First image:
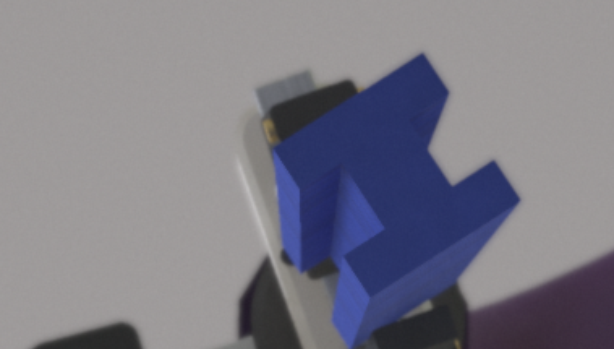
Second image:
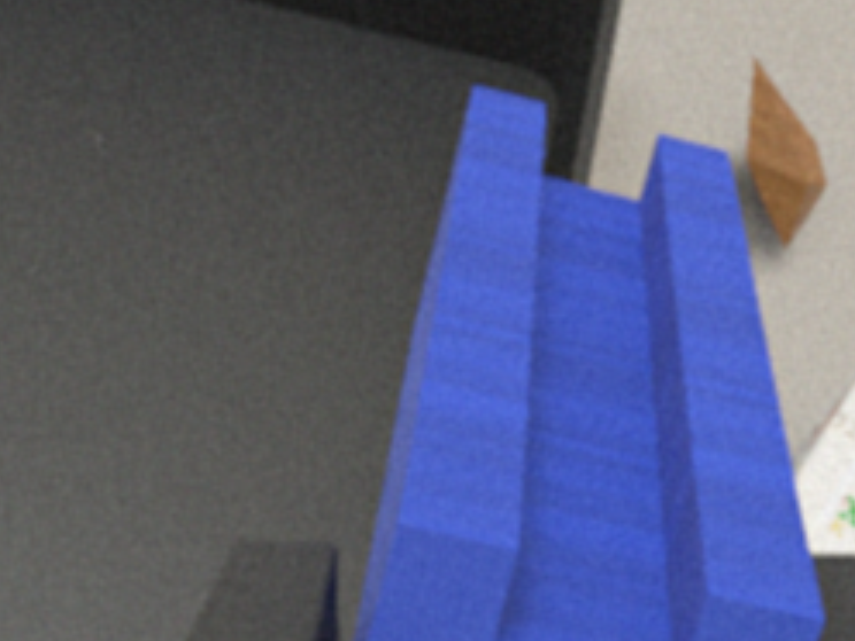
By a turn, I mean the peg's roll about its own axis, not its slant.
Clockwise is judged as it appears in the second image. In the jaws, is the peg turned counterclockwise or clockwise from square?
Clockwise

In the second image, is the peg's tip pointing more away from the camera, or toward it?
Away

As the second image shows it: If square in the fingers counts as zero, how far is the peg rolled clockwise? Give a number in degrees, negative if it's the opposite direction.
13
